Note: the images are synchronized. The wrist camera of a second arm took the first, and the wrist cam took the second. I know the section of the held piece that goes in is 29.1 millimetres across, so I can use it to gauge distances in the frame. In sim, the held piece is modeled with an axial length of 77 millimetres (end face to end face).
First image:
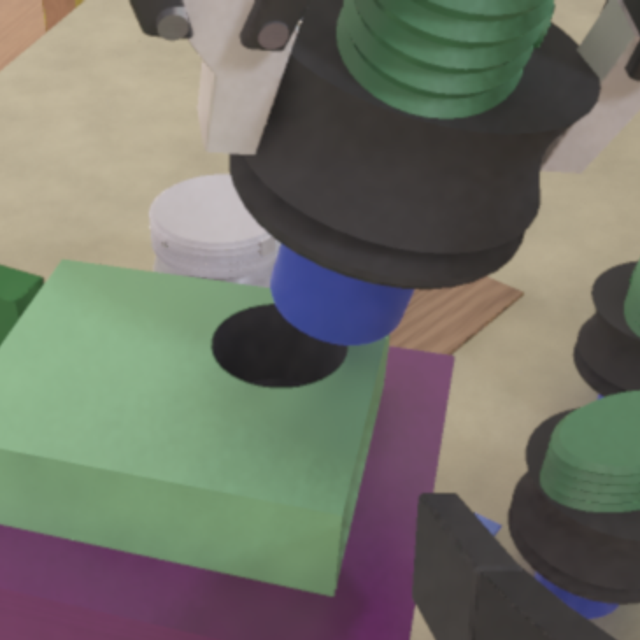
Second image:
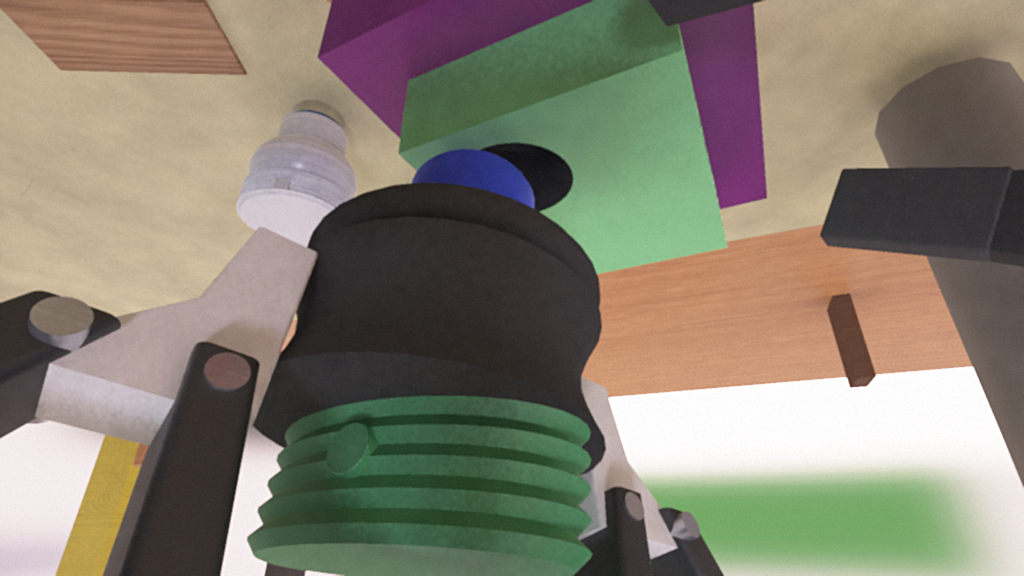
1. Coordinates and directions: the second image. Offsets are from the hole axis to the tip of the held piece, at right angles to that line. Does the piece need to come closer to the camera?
No.

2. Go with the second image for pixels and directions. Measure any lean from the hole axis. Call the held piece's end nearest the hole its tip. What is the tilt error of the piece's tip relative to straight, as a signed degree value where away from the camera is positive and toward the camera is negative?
+12°

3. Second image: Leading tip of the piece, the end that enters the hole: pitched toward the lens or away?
Away

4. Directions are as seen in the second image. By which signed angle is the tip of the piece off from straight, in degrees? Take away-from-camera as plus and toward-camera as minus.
+12°

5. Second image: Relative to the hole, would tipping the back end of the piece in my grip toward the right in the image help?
Yes

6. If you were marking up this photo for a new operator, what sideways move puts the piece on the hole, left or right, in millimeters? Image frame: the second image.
Right, 10.1 mm
